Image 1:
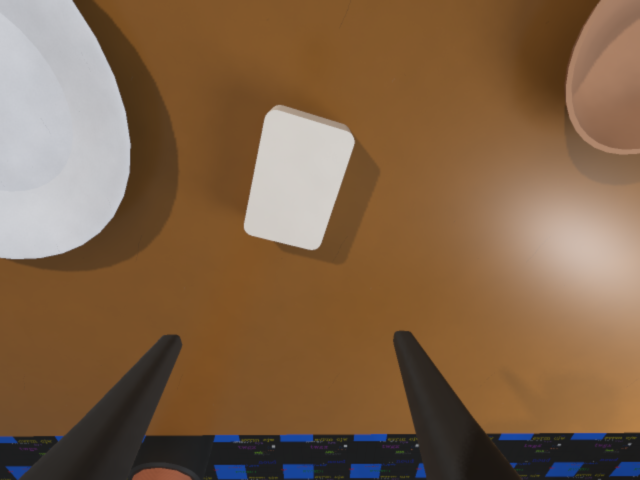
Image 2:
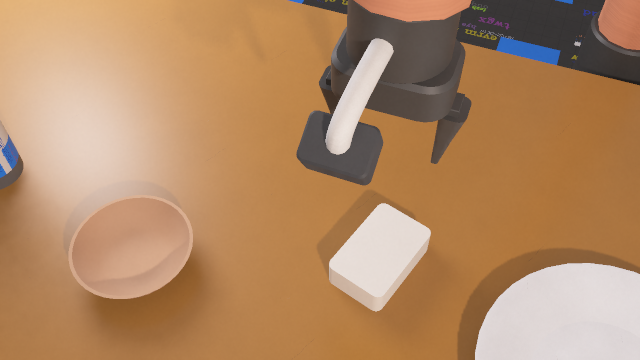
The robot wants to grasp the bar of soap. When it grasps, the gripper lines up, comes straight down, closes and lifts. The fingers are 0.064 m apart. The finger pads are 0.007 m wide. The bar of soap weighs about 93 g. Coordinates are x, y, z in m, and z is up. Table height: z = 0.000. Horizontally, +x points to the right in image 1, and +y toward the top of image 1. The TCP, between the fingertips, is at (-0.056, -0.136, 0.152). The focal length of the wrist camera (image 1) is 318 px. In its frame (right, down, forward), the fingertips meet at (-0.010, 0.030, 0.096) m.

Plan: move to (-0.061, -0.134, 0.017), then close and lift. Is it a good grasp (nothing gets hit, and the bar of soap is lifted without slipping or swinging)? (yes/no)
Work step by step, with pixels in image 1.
Open fingertips: (247, 185) and (343, 184)
Their height above the table: 0.017 m
Way in: clear.
The fingers overlap it by 0.008 m from their tips.
Width at the pads: 0.058 m
Once gripped, the pads press on it about 15° from head-on.
Weight: about 93 g
Center of mass: (296, 181), 0.001 m horizontally from the middle of where it's gripped
The pads can hold that.
Answer: yes

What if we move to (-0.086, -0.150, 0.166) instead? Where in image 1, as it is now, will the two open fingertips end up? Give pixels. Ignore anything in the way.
(64, 418) and (292, 415)

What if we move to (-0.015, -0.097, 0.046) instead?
(316, 136) and (435, 134)

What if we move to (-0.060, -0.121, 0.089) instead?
(215, 211) and (357, 208)

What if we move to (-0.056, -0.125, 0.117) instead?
(209, 250) and (377, 248)
